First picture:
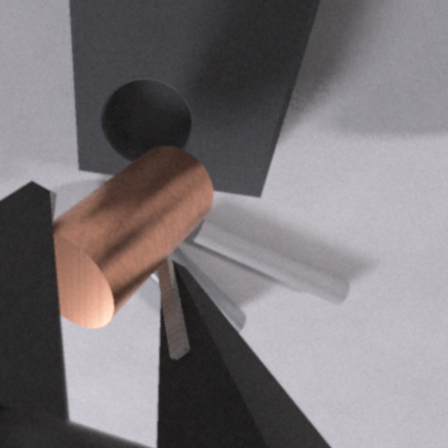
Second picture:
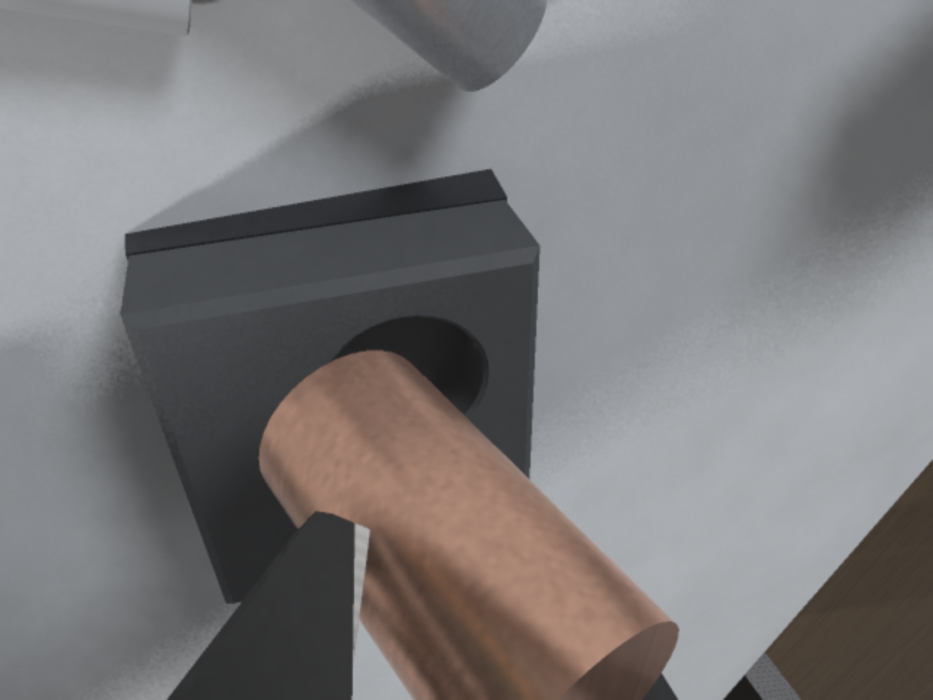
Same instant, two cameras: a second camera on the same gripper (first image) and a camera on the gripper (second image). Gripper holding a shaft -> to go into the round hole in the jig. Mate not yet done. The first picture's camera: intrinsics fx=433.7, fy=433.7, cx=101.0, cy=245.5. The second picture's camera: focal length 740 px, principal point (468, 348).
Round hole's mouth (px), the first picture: (146, 124)
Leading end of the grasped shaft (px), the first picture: (172, 187)
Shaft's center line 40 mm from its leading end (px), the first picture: (92, 259)
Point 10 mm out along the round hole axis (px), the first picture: (139, 140)
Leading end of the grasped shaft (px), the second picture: (345, 428)
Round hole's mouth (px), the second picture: (406, 388)
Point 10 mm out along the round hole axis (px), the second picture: (420, 426)
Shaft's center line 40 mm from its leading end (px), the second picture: (527, 644)
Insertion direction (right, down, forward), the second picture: [-0.28, -0.57, 0.77]
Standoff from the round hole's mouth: 18 mm
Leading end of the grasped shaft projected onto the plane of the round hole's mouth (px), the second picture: (329, 356)
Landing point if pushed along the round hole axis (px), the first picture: (180, 156)
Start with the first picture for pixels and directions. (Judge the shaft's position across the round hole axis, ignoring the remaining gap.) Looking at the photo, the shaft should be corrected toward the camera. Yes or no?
Yes
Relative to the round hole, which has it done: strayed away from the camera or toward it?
away
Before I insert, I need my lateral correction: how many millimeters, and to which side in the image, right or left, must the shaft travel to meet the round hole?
14 mm, left
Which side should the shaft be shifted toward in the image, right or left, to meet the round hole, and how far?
Left, 14 mm
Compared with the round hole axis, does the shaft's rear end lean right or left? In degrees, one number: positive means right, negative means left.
-21
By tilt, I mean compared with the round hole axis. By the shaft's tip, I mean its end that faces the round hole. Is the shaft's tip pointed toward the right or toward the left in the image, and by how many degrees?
Toward the right, 21°
